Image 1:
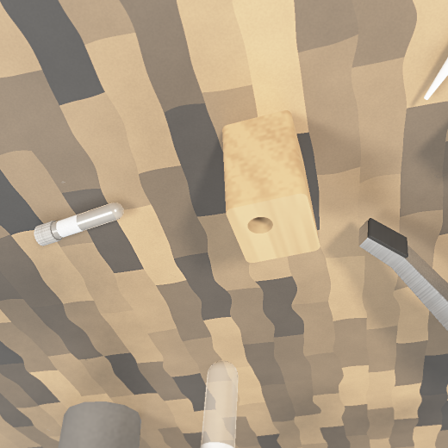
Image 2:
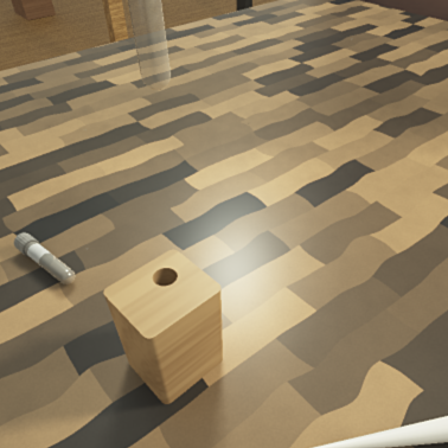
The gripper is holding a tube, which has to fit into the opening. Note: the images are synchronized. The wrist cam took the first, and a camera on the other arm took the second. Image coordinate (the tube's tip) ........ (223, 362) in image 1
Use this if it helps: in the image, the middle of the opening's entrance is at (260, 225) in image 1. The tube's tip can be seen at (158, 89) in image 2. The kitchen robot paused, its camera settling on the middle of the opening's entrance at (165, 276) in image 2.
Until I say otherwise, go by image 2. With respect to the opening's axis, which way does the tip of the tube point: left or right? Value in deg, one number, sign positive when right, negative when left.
1
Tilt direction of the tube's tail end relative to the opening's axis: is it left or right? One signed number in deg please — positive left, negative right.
1
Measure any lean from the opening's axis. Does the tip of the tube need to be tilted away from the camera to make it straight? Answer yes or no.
yes
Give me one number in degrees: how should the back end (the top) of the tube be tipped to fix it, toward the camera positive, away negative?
+5°
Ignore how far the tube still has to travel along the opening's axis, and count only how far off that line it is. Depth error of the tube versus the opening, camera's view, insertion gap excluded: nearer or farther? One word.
farther
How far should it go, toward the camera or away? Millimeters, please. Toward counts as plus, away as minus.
+16.8 mm
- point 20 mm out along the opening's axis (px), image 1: (265, 271)
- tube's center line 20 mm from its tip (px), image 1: (218, 440)
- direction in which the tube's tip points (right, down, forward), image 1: [0.09, -0.71, 0.69]
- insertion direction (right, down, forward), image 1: [0.00, -0.72, 0.69]
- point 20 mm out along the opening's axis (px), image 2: (157, 233)
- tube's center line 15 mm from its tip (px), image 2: (148, 26)
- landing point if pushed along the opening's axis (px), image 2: (178, 242)
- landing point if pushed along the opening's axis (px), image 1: (218, 204)
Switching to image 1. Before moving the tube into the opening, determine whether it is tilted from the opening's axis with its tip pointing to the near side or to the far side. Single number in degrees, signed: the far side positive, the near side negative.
1
